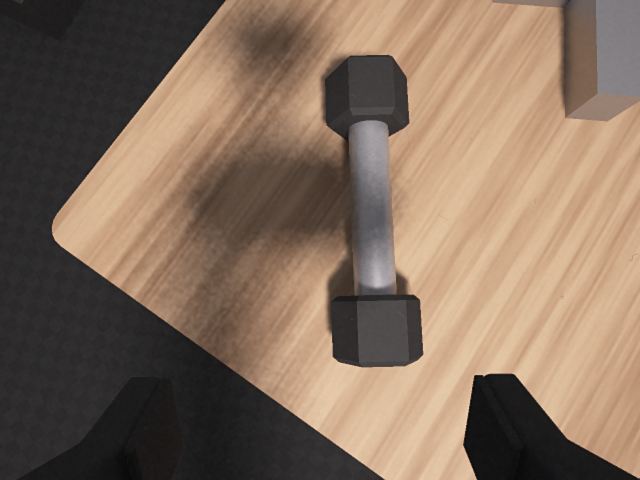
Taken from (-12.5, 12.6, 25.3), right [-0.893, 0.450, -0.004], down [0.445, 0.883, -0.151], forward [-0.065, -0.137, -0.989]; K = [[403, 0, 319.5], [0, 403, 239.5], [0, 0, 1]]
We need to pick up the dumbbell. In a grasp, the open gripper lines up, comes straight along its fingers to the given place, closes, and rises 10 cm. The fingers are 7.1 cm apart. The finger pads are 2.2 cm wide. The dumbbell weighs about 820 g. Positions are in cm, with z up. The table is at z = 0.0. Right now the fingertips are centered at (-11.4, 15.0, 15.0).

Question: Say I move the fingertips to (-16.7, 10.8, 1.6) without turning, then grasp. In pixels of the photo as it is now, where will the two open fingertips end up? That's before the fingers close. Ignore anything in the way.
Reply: (311, 243) and (430, 241)

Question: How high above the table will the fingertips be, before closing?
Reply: 1.6 cm

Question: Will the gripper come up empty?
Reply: No
